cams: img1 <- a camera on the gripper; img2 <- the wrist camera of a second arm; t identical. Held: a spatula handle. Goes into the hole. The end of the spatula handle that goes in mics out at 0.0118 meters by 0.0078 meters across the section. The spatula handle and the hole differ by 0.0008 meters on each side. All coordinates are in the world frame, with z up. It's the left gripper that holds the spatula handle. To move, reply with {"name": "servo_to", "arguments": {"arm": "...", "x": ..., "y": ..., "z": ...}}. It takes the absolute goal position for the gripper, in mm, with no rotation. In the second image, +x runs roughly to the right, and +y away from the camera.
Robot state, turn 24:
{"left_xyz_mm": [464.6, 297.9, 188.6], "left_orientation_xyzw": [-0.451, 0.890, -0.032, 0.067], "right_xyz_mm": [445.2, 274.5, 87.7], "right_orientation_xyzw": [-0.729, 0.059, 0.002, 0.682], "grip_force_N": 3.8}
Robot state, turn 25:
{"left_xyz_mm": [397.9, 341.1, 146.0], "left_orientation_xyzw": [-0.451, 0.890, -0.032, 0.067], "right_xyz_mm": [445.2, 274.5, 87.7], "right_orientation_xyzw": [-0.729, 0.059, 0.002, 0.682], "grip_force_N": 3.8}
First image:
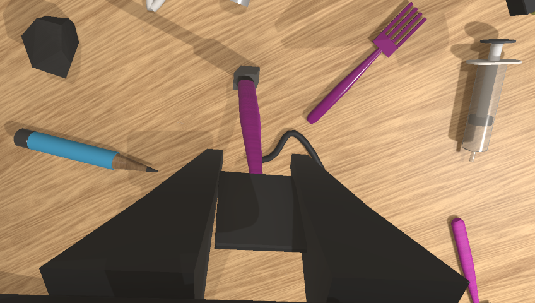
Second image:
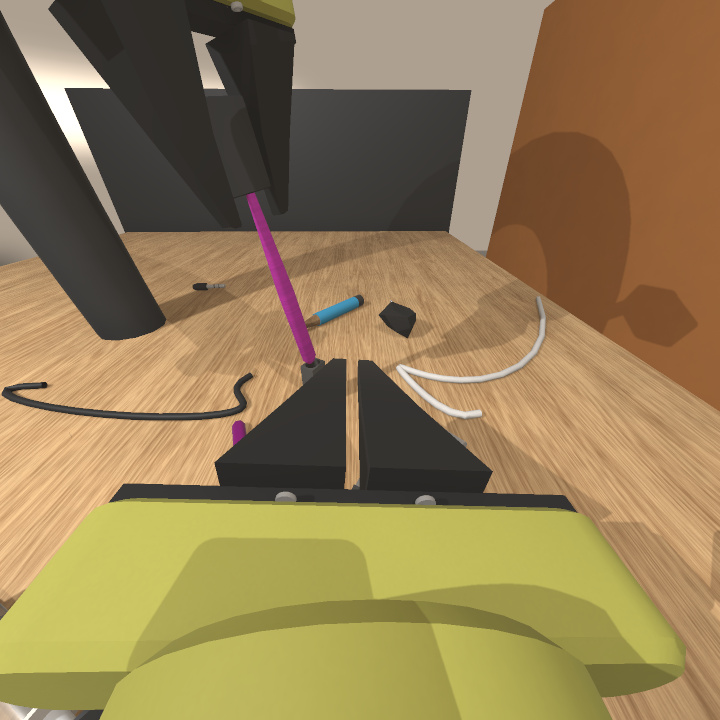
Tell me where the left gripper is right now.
[397.9, 341.1, 146.0]
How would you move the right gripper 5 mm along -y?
{"name": "servo_to", "arguments": {"arm": "right", "x": 445.2, "y": 269.5, "z": 87.7}}
